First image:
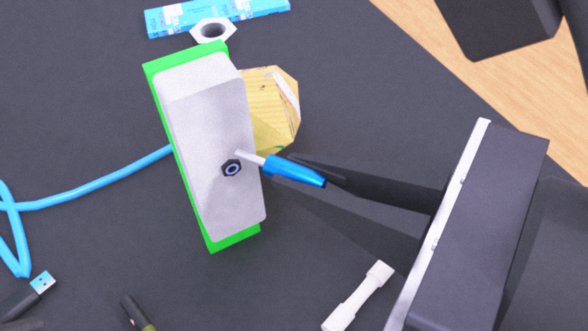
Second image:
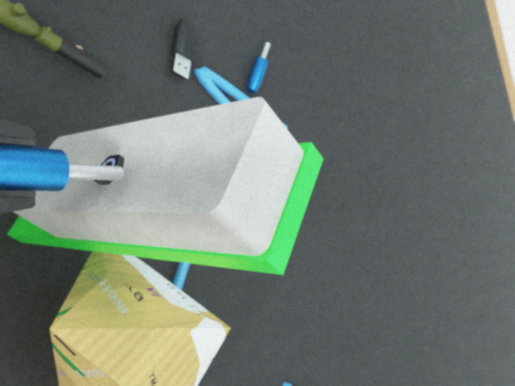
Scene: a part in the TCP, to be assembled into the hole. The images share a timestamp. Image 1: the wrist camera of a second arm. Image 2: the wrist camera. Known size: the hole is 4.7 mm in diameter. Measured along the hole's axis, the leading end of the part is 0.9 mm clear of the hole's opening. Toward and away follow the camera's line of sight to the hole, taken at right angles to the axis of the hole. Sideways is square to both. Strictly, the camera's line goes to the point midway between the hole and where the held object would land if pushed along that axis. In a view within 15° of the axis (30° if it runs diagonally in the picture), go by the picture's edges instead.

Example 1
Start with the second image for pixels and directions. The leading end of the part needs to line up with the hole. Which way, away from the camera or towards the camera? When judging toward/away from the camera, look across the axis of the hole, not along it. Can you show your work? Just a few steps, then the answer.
The second image: tip at (121, 173), hole at (106, 167)
The first image: tip at (236, 152), hole at (232, 169)
Let g be the gap along the axis, d the offset away from the second image's camera, and s the offset downward in the second image
s ≈ -1.2 mm
In the second image it looks -4.0 mm out along the axis: 0.92 g + 0.4 d = -4.0
In the first image it looks 5.7 mm across the axis (right is positive): -0.55 d + 0.83 s = 5.7
Solving: g = 0.9 mm, d = -12.2 mm
Answer: away
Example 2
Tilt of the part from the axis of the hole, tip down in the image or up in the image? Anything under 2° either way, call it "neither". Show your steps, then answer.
Tip at (121, 173)
30 mm back along its center line: (6, 167)
If it were straight, that would be at (26, 99)
The difference has a component of 65.6 px down in the image
At about 4.46 px/mm, that's 65.6 / 4.46 = 14.7 mm
Its tail end leans asin(14.7 / 30) = 29° that way, so its tip points up in the image
Answer: up
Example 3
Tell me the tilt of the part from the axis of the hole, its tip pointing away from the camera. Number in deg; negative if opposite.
16
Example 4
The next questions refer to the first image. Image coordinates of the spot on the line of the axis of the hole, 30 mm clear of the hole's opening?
(257, 213)
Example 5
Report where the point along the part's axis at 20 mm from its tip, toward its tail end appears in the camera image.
(272, 166)
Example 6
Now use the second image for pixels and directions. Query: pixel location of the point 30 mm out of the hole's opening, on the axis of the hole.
(17, 98)
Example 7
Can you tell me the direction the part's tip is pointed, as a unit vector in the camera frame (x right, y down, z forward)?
[0.60, 0.00, 0.80]
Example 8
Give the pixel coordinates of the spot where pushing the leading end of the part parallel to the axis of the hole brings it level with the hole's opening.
(123, 175)
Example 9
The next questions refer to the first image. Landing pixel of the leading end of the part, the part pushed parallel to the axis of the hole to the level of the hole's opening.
(235, 151)
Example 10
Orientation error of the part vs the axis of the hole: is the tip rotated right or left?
left
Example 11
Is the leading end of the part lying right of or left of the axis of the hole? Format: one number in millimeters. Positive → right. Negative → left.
5.8
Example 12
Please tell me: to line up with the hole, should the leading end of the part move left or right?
left
